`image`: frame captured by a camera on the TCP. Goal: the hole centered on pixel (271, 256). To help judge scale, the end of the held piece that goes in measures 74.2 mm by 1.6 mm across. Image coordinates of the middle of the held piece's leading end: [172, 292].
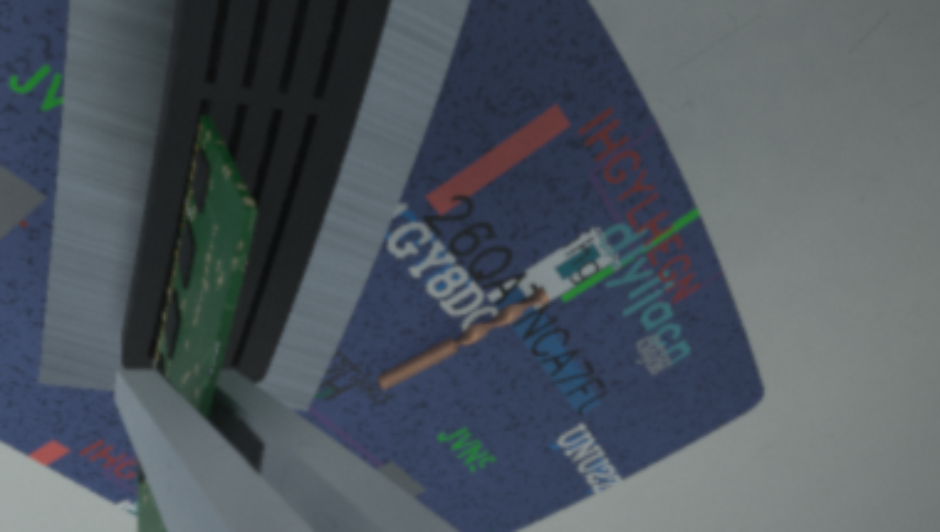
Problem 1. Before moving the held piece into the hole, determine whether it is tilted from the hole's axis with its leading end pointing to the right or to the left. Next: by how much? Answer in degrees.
left, 4°

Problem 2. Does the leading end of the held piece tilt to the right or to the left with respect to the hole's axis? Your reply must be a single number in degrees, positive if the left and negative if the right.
4

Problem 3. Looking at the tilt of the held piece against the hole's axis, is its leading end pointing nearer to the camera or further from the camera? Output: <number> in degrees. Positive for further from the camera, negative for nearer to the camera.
20

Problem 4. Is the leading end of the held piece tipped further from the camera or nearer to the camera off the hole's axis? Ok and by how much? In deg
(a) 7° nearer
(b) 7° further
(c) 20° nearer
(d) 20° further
d

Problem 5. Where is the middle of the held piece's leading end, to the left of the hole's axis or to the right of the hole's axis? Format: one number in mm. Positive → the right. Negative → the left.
-22

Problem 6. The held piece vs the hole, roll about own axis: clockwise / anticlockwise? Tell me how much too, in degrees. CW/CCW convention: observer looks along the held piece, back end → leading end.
clockwise, 2°
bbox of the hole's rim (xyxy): [230, 117, 317, 364]
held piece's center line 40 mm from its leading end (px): [186, 392]
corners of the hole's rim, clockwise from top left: [307, 117], [317, 119], [239, 364], [230, 363]
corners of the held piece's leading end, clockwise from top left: [200, 122], [208, 124], [144, 437], [137, 436]
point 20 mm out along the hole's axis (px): [282, 322]
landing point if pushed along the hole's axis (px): [169, 241]
